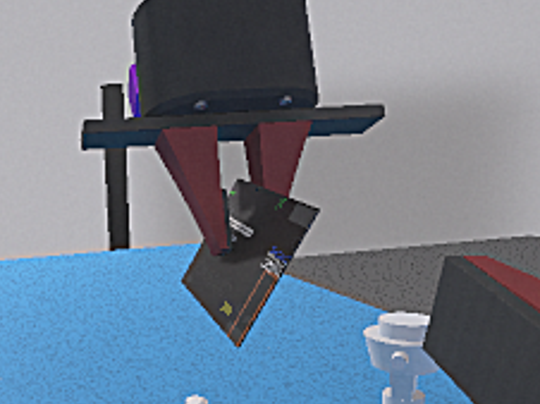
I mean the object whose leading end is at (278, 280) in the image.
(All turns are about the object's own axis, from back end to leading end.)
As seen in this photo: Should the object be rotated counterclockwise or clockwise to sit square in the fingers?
counterclockwise

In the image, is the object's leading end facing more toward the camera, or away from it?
toward
